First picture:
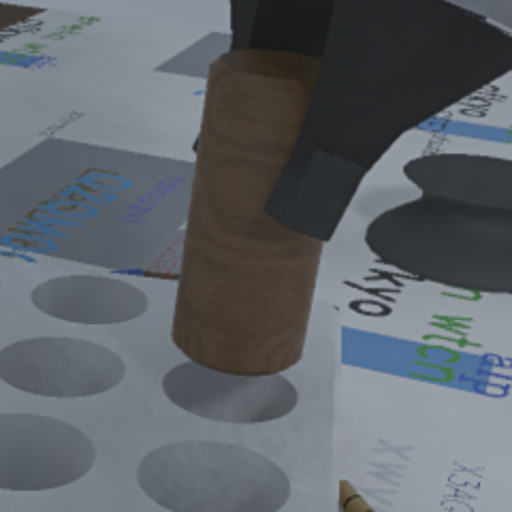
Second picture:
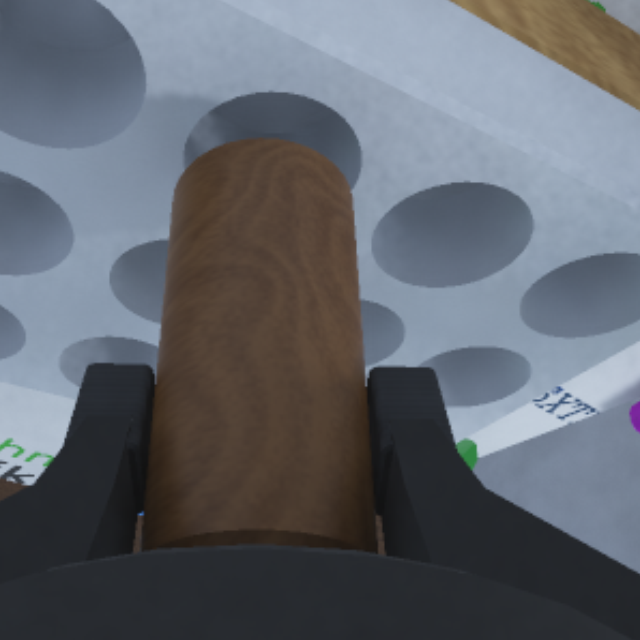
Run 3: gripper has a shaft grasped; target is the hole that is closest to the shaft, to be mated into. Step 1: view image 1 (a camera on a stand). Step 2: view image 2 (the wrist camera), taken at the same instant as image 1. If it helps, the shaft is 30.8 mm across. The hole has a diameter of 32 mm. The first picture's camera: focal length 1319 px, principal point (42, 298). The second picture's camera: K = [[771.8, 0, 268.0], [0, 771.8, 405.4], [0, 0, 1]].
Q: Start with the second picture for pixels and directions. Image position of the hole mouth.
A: (272, 165)
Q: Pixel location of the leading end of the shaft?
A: (263, 202)
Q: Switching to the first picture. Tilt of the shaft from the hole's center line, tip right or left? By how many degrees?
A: 2° left
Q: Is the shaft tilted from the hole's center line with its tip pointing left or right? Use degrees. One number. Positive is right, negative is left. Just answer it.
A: -2
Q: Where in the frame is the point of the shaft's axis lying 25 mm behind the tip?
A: (251, 250)
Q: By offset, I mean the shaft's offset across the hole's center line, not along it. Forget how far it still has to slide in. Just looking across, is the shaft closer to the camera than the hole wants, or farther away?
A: farther away
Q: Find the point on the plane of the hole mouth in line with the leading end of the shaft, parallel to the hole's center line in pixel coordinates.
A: (230, 386)
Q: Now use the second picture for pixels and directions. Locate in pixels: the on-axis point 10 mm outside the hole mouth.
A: (272, 208)
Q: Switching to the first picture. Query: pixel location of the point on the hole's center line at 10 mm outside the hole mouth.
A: (234, 351)
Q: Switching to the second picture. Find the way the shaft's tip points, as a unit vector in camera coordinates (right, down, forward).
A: [0.00, -0.86, 0.51]
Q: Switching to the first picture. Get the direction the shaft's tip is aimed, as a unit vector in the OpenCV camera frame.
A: [-0.09, 0.91, 0.40]
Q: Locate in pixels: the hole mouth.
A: (229, 389)
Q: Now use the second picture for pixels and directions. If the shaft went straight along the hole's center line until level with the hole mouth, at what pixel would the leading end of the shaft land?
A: (263, 161)
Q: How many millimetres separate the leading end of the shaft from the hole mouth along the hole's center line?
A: 9.6 mm
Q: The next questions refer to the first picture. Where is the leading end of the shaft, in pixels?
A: (235, 349)
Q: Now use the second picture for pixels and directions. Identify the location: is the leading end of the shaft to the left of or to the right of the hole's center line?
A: left
